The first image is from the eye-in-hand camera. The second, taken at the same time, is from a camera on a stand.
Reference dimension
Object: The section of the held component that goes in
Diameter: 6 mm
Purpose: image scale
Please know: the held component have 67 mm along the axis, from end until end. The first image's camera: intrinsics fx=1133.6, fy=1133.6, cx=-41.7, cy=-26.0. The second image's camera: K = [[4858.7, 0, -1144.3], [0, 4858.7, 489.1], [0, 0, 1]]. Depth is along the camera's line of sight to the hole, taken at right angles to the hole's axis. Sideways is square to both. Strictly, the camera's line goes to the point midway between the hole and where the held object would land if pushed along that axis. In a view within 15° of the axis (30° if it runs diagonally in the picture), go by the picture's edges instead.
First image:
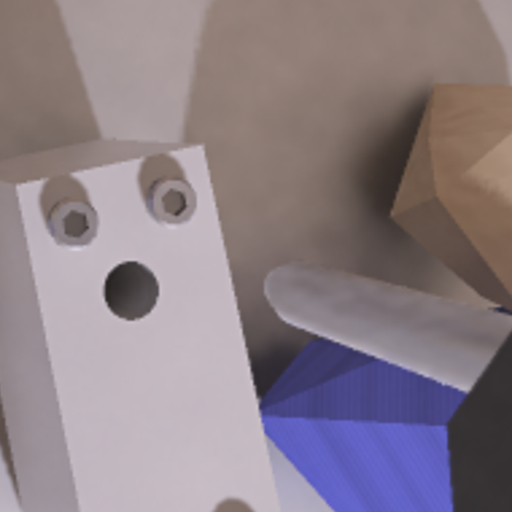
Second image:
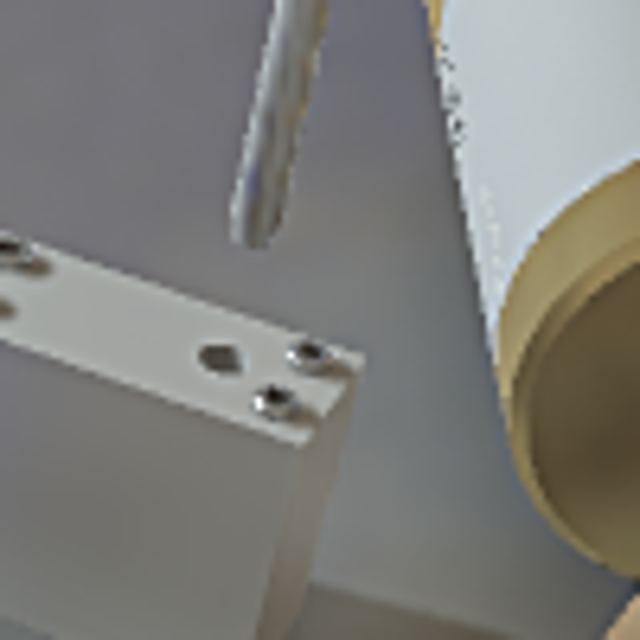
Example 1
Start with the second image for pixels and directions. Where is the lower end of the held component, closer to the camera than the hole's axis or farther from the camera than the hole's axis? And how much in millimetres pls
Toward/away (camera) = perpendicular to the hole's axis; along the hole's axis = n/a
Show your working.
The second image: tip at x=251, y=239, hole at x=223, y=359
The first image: tip at x=282, y=287, hole at x=131, y=290
Let g be the gap along the axis, d the offset away from the second image's camera, and s the offset to the right in the second image
s ≈ -0.1 mm
In the second image it looks 14.6 mm out along the axis: 0.84 g + 0.54 d = 14.6
In the first image it looks 12.9 mm out along the axis: 0.34 g - 0.61 d - 0.72 s = 12.9
Solving: g = 22.7 mm, d = -8.3 mm
Answer: closer, 8.3 mm
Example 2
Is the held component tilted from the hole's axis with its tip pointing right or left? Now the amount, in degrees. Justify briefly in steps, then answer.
Tip at x=251, y=239
30 mm back along its center line: x=298, y=24
If it were straight, that would be at x=302, y=23
The difference has a component of 3.9 px left
At about 8.95 px/mm, that's 3.9 / 8.95 = 0.4 mm
Its back end leans asin(0.4 / 30) = 1° that way, so its tip points right
Answer: right, 1°
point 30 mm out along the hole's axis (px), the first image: x=238, y=341
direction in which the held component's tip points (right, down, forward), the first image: [-0.19, 0.12, 0.97]
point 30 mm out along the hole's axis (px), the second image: x=272, y=154
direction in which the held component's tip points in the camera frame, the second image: [-0.01, 0.80, 0.60]
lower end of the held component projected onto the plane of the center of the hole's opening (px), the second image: x=214, y=395
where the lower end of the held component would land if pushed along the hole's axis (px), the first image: x=194, y=258
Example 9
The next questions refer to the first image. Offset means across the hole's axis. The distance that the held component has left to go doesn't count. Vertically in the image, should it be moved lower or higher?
Lower
